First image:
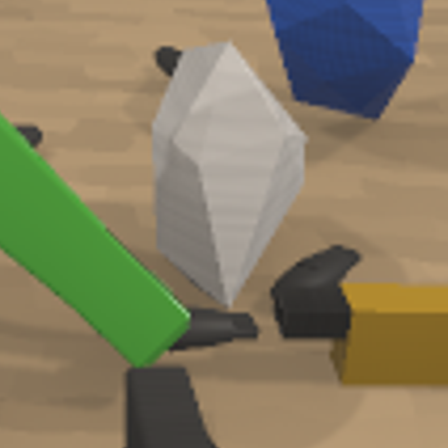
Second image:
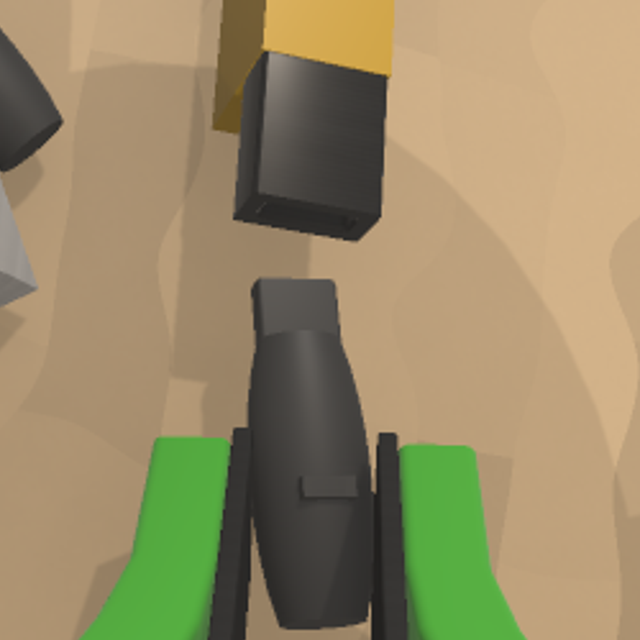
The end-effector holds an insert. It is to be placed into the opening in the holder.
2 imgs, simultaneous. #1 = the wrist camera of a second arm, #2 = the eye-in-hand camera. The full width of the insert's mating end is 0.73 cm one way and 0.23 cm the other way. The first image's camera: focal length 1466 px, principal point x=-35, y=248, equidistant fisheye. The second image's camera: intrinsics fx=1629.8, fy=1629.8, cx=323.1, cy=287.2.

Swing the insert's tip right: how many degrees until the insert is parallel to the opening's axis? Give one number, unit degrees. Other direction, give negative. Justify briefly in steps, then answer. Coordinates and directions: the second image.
Tip at x=293, y=283
20 mm back along its center line: x=313, y=508
If it were straight, that would be at x=278, y=507
The difference has a component of 34.6 px right
At about 12.05 px/mm, that's 34.6 / 12.05 = 2.9 mm
Its tail end leans asin(2.9 / 20) = 8° that way, so its tip points left
So: 8
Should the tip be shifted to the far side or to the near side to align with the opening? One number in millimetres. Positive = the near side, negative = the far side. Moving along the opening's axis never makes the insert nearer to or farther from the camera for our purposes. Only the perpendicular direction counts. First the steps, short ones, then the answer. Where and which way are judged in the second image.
The second image: tip at x=293, y=283, opening at x=306, y=217
The first image: tip at x=253, y=325, opening at x=279, y=311
Let g be the gap along the axis, d the offset away from the second image's camera, and s the offset to the right in the second image
s ≈ -0.8 mm
In the second image it looks 5.7 mm out along the axis: 0.92 g + 0.39 d = 5.7
In the first image it looks 2.9 mm across the axis (down is positive): 0.98 d + 0.21 s = 2.9
Solving: g = 4.9 mm, d = 3.1 mm
So: 3.1
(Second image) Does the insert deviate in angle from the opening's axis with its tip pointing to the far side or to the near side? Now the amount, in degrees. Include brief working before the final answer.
If it were straight, the insert would be seen about 69° from end-on
It's seen about 70° from end-on
Its tail end leans 70 - 69 = 1° to the far side, so its tip points to the near side
So: Near side, 1°
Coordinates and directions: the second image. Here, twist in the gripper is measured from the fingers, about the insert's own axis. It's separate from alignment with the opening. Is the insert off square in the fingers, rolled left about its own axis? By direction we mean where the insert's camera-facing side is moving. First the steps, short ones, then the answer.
Across its tip, its midline runs from x=253, y=281 to x=332, y=284
Square in the fingers, that would run from x=251, y=286 to x=334, y=279
So it's rolled about 18° right
So: No
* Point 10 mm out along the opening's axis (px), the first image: x=230, y=310
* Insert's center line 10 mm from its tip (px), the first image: x=206, y=327
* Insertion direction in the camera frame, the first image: [1.00, 0.02, -0.01]
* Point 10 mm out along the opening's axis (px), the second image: x=299, y=326
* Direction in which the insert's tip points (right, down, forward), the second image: [-0.09, -0.94, 0.34]
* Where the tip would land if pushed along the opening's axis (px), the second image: x=296, y=231
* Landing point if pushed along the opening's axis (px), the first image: x=277, y=326
